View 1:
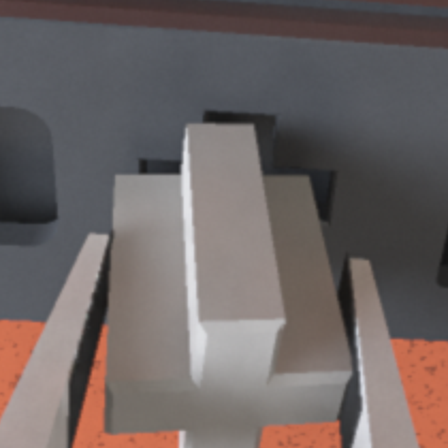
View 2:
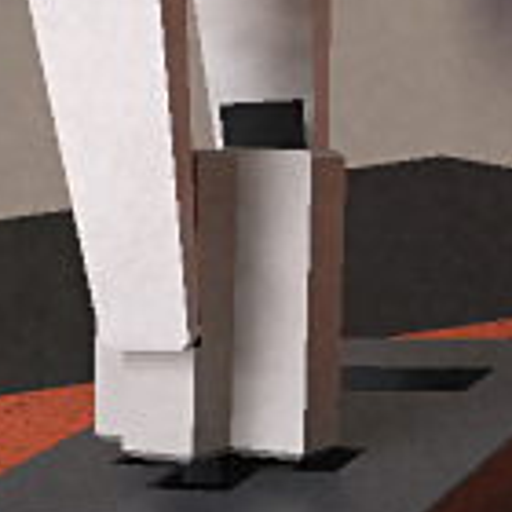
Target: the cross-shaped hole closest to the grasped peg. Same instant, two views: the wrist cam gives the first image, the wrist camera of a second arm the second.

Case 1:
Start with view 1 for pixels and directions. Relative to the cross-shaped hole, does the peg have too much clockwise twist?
Yes.
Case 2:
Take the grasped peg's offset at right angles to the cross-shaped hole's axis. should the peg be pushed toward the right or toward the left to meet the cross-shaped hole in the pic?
toward the right
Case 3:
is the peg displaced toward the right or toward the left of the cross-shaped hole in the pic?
toward the left
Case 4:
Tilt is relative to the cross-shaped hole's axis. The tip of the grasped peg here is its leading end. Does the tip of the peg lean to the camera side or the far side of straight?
It leans to the camera side, by 3°.
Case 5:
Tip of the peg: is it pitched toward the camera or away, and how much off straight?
Toward, 3°
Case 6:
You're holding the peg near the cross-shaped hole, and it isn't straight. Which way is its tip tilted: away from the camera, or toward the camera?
toward
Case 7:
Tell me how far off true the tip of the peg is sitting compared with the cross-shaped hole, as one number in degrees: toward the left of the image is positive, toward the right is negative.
8°
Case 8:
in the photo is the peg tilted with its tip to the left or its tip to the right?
left
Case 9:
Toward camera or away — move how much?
1 mm away from the camera.
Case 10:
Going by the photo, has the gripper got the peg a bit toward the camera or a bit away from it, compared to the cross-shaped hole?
A bit toward the camera, 1 mm.
